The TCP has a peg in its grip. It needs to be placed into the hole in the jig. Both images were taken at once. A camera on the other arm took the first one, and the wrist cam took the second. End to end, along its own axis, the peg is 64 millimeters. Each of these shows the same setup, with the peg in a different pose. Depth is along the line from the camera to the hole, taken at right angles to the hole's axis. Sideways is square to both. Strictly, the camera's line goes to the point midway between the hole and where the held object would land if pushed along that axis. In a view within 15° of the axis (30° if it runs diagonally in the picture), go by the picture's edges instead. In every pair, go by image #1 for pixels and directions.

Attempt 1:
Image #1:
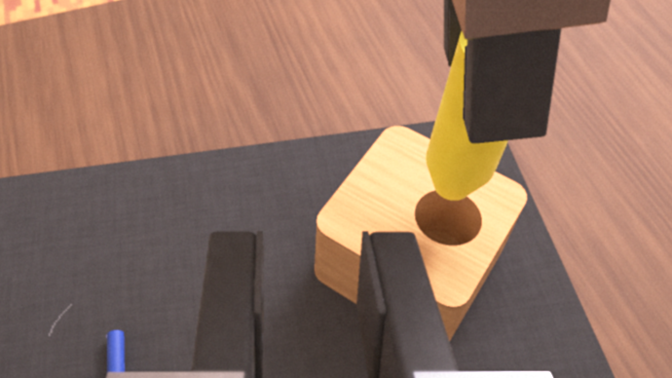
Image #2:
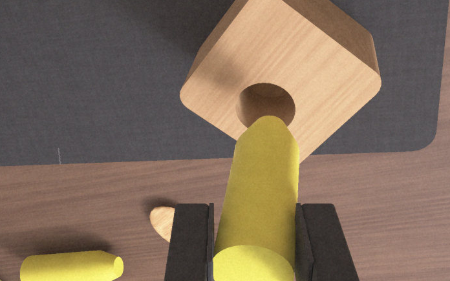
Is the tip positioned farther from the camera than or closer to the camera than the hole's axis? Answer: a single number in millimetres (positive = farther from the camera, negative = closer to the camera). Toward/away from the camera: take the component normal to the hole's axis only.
2.4
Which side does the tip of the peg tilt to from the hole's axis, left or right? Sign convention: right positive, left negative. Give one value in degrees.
-1
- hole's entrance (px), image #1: (448, 216)
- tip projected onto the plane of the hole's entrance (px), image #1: (443, 209)
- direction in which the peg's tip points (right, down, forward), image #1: [0.00, 0.62, 0.79]

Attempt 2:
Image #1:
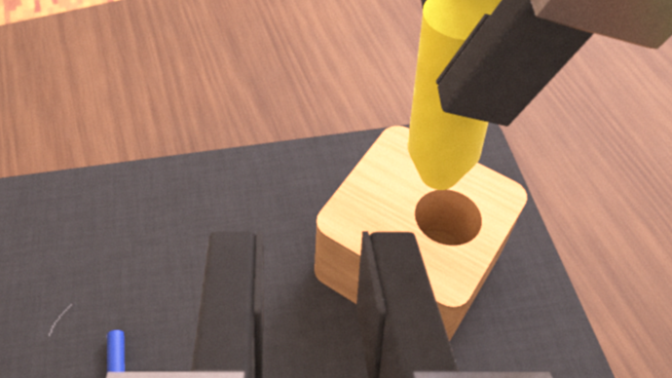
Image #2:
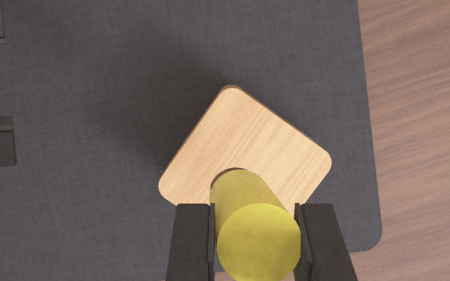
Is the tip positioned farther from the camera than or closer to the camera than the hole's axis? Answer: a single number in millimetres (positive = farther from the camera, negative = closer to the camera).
-3.0
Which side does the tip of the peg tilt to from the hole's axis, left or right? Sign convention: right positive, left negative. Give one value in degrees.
4
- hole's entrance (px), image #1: (448, 216)
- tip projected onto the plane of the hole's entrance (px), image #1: (426, 217)
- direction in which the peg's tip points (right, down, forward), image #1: [0.07, 0.67, 0.74]

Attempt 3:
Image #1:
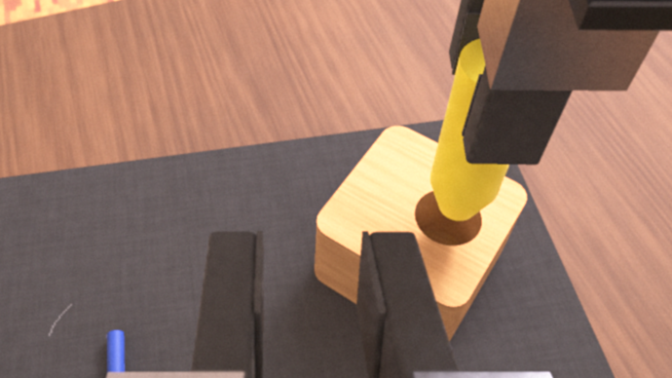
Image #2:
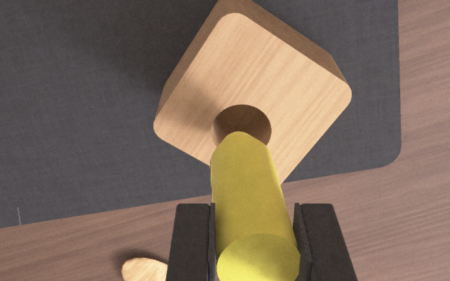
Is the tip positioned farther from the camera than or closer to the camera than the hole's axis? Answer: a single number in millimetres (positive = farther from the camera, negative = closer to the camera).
-0.9
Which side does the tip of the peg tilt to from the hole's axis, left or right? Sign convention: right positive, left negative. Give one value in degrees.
1
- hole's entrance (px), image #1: (448, 216)
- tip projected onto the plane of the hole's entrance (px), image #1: (451, 220)
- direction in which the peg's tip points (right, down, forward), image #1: [0.02, 0.66, 0.75]

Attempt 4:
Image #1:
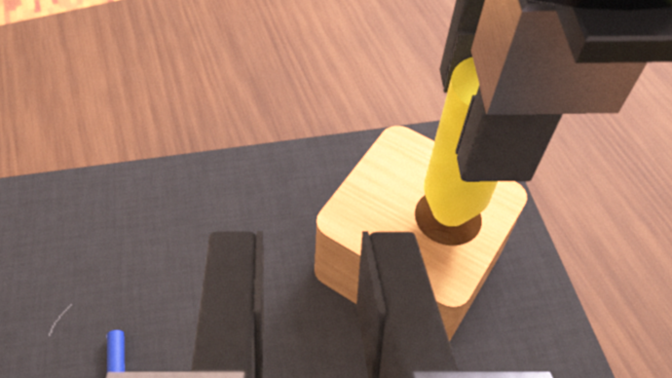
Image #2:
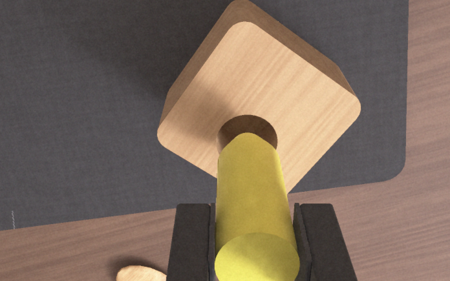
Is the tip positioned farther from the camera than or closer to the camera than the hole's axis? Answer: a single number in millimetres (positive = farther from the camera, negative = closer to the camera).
0.0
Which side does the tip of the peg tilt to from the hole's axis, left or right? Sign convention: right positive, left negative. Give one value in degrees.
0
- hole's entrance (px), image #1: (448, 216)
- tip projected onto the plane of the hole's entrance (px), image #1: (448, 216)
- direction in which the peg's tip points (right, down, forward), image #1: [0.03, 0.61, 0.79]

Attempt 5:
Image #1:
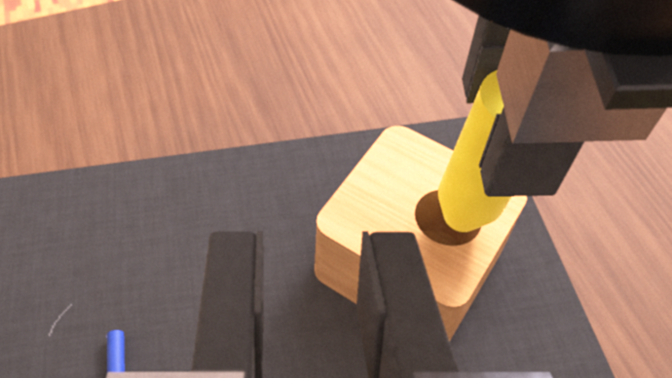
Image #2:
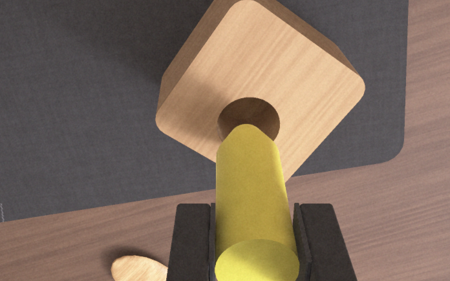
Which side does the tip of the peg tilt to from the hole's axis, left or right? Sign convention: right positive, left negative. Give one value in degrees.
-4
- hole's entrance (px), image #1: (448, 216)
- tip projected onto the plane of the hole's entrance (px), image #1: (460, 219)
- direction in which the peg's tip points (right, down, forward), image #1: [-0.03, 0.58, 0.81]
